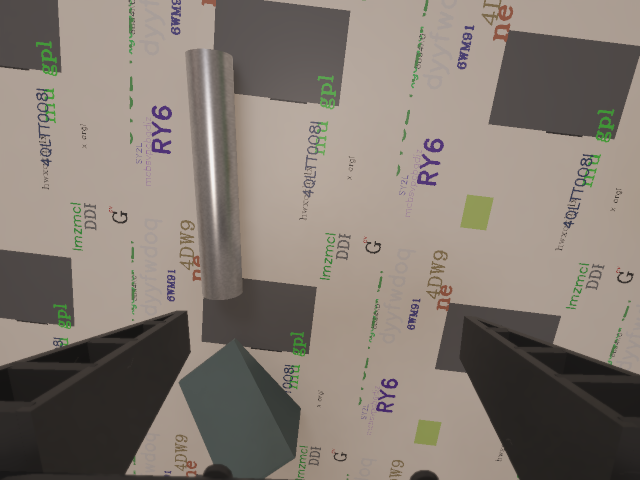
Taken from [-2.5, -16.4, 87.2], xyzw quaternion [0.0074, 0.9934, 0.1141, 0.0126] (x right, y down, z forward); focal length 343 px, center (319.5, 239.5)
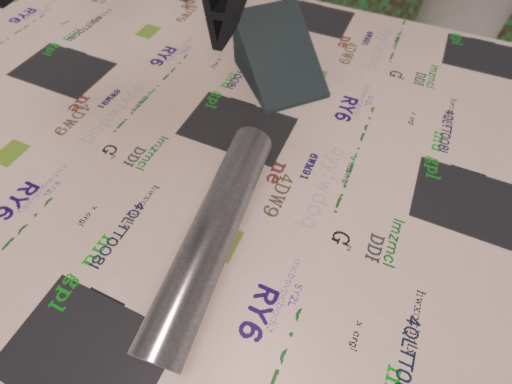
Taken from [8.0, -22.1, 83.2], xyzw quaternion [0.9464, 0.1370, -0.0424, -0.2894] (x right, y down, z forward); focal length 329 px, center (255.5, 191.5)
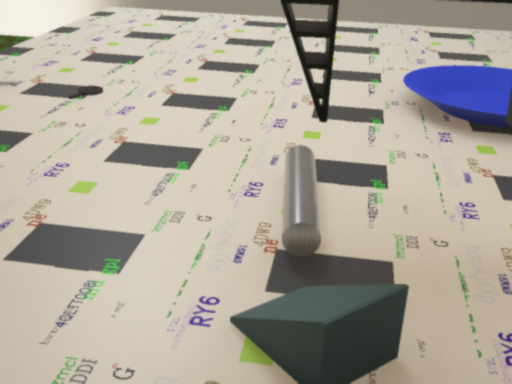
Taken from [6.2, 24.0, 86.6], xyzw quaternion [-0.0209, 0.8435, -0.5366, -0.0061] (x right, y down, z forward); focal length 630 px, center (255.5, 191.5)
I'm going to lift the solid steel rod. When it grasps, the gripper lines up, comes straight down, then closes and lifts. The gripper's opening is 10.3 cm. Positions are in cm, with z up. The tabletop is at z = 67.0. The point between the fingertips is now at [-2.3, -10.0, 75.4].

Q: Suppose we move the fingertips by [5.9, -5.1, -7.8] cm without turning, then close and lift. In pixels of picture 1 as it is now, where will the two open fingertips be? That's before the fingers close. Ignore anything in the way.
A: [131, 184] and [311, 186]

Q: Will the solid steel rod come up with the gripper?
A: Yes.

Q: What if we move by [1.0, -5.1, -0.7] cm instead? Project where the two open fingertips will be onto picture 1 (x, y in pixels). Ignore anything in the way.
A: [156, 195] and [437, 199]

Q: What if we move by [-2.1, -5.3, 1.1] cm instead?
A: [225, 193] and [558, 197]
